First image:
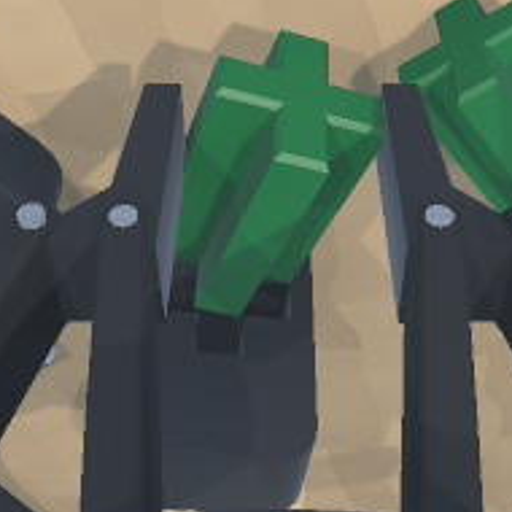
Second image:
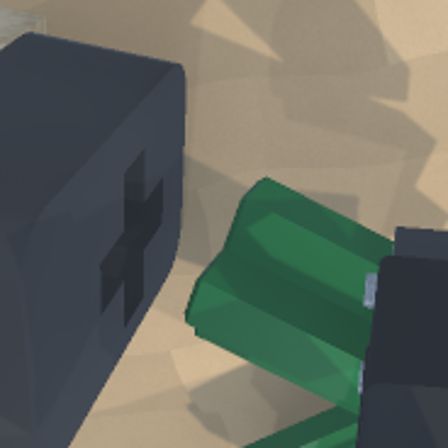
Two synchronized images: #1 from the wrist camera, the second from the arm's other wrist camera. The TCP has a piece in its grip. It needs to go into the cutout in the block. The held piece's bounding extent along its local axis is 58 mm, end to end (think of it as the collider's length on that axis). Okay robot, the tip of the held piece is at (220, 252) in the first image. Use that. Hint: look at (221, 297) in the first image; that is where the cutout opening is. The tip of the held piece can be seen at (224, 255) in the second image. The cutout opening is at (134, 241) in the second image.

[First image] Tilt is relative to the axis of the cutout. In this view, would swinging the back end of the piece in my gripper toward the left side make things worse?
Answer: No
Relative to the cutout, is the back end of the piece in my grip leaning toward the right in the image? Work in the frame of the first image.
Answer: Yes
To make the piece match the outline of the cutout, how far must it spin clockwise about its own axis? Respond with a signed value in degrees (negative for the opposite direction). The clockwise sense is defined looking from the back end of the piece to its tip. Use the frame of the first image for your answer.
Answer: -1
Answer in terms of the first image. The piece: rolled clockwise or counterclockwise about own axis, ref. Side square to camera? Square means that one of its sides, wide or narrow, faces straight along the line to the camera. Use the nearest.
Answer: counterclockwise
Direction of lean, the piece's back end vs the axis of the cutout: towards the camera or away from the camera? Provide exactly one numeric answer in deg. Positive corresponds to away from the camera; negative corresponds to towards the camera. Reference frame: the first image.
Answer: -8
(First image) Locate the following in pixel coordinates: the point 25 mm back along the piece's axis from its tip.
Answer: (252, 192)
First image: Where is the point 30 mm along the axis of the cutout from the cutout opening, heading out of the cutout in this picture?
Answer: (228, 214)
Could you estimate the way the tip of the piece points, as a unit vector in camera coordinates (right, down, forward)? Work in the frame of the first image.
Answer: [-0.32, 0.66, 0.68]
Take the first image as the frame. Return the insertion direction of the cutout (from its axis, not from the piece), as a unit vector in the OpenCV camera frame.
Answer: [-0.10, 0.79, 0.61]
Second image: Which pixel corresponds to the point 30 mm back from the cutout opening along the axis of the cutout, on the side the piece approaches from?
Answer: (288, 271)
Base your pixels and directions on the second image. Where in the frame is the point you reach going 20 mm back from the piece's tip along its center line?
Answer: (317, 302)
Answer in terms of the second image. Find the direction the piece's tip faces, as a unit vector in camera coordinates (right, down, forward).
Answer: [-0.89, -0.45, -0.08]
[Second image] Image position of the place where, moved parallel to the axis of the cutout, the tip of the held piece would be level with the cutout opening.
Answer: (134, 237)
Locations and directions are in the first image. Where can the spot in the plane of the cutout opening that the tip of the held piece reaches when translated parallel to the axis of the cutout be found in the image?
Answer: (217, 297)
